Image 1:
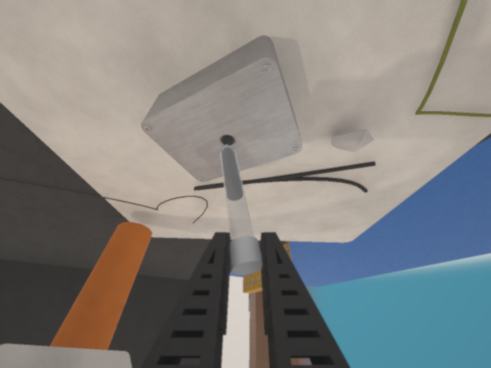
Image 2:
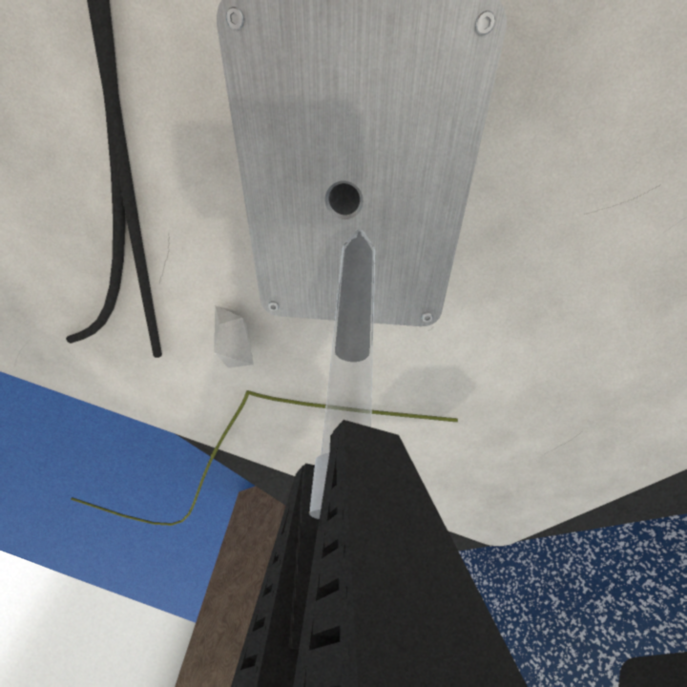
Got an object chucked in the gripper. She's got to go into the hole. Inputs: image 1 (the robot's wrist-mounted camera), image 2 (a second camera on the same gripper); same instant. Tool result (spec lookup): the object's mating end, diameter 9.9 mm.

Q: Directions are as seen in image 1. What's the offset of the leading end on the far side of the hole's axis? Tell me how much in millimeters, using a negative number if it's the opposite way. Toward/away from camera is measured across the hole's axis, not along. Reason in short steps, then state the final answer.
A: Image 1: leading end at [226, 146], hole at [227, 141]
Image 2: leading end at [359, 232], hole at [344, 200]
Let g be the gap along the axis, d the offset away from image 1's camera, and s the offset to the right in image 1
s ≈ -0.2 mm
In image 1 it looks 3.2 mm out along the axis: 0.64 g + 0.77 d = 3.2
In image 2 it looks 7.3 mm across the axis (right is positive): -0.93 d - 0.37 s = 7.3
Solving: g = 14.3 mm, d = -7.8 mm
So: -7.8

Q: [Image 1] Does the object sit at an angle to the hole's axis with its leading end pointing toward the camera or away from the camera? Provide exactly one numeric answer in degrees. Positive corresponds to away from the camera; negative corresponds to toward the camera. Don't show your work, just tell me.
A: 10

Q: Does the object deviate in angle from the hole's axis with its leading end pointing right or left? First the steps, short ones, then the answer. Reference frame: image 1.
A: Leading end at [226, 146]
50 mm back along its center line: [236, 202]
If it were straight, that would be at [218, 211]
The difference has a component of 16.5 px right
At about 2.01 px/mm, that's 16.5 / 2.01 = 8.2 mm
Its back end leans asin(8.2 / 50) = 9° that way, so its leading end points left
So: left
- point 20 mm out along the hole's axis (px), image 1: [225, 160]
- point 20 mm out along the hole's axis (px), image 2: [337, 225]
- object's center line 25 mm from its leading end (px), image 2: [356, 291]
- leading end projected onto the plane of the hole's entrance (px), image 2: [362, 214]
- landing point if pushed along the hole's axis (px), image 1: [228, 133]

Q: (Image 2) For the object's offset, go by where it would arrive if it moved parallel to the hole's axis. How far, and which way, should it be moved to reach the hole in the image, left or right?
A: 7.1 mm left

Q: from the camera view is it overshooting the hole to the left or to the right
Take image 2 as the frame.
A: to the right
